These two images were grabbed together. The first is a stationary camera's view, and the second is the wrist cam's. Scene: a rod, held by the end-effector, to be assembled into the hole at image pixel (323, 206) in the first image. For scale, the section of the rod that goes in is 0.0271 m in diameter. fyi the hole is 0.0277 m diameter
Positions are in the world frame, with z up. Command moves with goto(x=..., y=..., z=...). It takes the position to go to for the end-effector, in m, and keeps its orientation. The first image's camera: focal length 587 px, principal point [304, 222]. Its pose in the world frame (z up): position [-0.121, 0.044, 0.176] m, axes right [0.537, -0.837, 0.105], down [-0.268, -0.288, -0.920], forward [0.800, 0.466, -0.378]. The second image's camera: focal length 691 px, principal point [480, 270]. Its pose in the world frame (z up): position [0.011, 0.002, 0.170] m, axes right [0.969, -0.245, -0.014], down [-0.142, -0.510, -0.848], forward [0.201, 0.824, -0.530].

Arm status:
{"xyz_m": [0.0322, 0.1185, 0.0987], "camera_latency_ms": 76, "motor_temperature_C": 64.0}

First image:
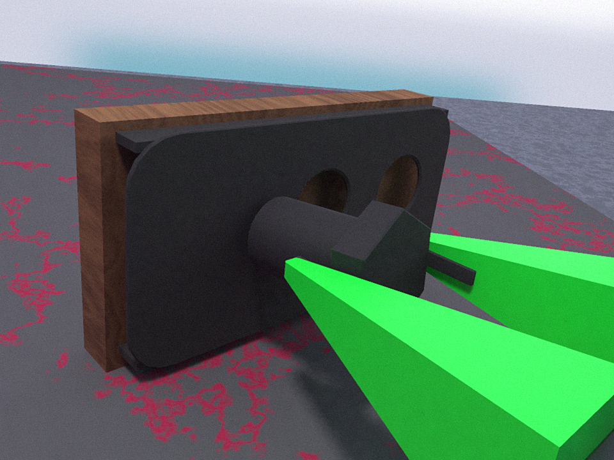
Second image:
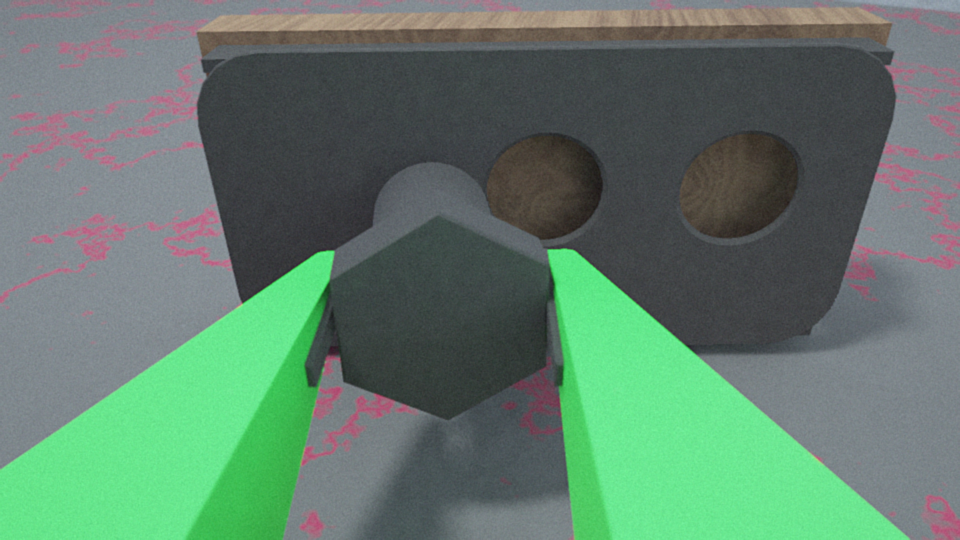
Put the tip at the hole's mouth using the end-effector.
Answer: goto(x=0.0591, y=0.1142, z=0.1029)
